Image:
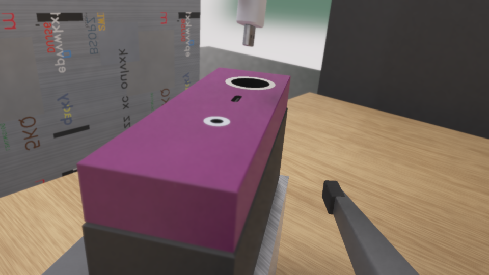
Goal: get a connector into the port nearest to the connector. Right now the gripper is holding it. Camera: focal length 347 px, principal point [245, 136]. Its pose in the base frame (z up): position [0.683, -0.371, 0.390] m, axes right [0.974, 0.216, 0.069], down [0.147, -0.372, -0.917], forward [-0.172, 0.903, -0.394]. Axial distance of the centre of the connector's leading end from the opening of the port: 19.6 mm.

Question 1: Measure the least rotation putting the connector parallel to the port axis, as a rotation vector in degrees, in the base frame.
[10, 0, 0]
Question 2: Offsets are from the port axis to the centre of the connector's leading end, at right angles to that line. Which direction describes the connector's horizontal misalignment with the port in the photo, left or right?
Right
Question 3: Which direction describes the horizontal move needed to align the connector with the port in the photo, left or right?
Left
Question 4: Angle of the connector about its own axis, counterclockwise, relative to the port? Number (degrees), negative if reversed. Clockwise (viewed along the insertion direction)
-3.8
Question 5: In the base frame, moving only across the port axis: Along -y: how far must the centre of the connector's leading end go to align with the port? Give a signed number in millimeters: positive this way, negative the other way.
0.1
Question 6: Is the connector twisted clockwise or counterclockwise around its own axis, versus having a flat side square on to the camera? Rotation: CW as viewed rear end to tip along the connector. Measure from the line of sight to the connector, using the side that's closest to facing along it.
clockwise
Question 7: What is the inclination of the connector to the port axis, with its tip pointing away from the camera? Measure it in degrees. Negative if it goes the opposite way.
-10.2
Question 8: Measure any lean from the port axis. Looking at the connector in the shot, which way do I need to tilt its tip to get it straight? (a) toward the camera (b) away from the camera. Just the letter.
b
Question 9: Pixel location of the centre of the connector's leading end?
[248, 46]
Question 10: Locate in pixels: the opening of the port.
[236, 98]
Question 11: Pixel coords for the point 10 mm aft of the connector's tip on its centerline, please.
[251, 16]
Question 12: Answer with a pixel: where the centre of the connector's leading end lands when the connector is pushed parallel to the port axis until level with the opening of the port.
[244, 99]
